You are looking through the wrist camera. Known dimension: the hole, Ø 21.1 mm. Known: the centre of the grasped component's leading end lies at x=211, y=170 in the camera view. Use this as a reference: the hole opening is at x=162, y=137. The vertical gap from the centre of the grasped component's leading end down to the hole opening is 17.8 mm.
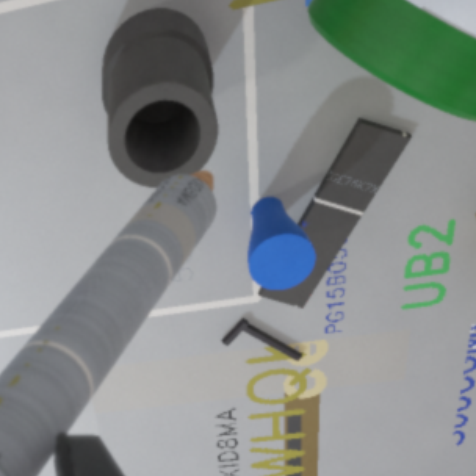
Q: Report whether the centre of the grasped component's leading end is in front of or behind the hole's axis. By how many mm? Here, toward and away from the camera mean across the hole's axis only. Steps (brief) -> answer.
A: Leading end at x=211, y=170, hole at x=162, y=137
Gap along the axis ≈ 17.8 mm
Pushed straight in, it lands at x=205, y=143
Its miss has a component of 15.5 px away from the viewer
Scale that way ≈ 3.4 px/mm
Offset = 15.5 / 3.4 = 4.6 mm
Answer: 4.6 mm behind
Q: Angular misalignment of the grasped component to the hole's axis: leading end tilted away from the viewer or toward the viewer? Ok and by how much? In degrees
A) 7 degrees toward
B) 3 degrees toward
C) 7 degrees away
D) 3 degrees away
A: C
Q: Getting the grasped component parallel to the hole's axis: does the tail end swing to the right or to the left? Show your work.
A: Leading end at x=211, y=170
50 mm back along its center line: x=147, y=254
If it were straight, that would be at x=230, y=269
The difference has a component of 80.0 px to the left
At about 4.61 px/mm, that's 80.0 / 4.61 = 17.4 mm
Its tail end leans asin(17.4 / 50) = 20° that way, so its leading end points to the right
Answer: right
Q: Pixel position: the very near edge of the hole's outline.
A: x=156, y=101
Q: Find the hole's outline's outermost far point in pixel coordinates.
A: x=168, y=172
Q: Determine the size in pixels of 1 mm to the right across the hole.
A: 3.7
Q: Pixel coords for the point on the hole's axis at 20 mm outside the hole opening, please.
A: x=165, y=168
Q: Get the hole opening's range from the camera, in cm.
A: 25.6 cm
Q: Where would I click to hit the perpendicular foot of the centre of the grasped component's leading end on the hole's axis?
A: x=165, y=165
